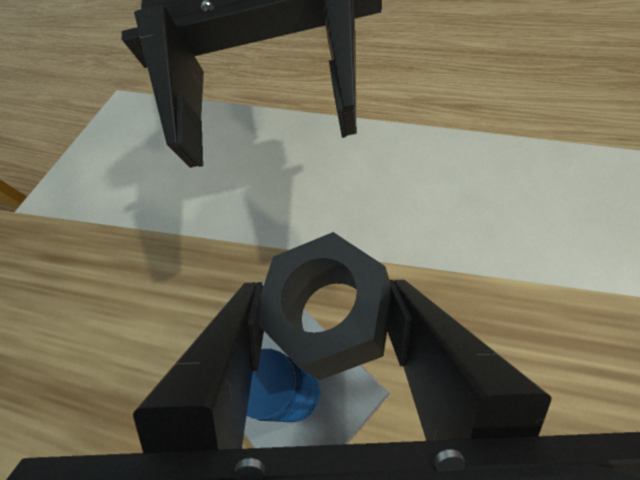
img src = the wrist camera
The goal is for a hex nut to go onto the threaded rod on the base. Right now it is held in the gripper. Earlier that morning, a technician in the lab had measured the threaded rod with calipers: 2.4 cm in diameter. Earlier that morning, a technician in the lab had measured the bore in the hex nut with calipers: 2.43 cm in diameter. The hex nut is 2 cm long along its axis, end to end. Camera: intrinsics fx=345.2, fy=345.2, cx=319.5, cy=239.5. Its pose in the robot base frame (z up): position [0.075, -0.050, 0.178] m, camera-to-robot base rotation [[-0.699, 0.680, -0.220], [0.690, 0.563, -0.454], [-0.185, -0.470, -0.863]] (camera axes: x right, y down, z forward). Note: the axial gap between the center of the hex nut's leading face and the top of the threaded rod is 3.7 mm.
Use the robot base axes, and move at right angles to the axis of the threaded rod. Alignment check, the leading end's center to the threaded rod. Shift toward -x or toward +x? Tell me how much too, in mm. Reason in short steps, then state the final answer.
Move to the right ≈ -26.2 mm, along [-0.71, 0.70, 0.00]
Move toward the bottom of the picture ≈ 21.2 mm, along [0.70, 0.71, 0.00]
x: -26.2 × -0.71 + 21.2 × 0.7 = 33.4 mm
Final answer: 33.4 mm +x
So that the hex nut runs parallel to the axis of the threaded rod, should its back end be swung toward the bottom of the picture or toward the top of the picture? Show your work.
Leading end at (334, 315)
20 mm back along its center line: (317, 293)
If it were straight, that would be at (324, 296)
The difference has a component of 3.8 px toward the top of the picture
At about 3.12 px/mm, that's 3.8 / 3.12 = 1.2 mm
Its back end leans asin(1.2 / 20) = 3° that way, so its leading end points toward the bottom of the picture
Final answer: down
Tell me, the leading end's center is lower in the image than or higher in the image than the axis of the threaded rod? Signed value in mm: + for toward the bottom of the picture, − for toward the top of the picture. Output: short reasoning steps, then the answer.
Leading end at (334, 315), threaded rod at (262, 382)
Gap along the axis ≈ 3.7 mm
Pushed straight on, it lands at (335, 318)
Its miss has a component of 61.4 px toward the top of the picture
Scale that way ≈ 2.9 px/mm
Offset = 61.4 / 2.9 = 21.2 mm
Final answer: -21.2
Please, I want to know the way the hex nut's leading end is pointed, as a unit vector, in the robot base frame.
[-0.03, 0.12, -0.99]
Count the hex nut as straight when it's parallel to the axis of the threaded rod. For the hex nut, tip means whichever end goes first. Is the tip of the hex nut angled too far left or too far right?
Too far right
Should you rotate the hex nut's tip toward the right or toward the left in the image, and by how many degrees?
Toward the left, 6°
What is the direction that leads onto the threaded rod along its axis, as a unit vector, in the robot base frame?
[0.00, 0.00, -1.00]
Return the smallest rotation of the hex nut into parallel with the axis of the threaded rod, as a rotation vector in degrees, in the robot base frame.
[-7, -2, 0]
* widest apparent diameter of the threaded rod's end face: 68 px
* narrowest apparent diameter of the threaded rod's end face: 59 px
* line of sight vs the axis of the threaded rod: 20 deg
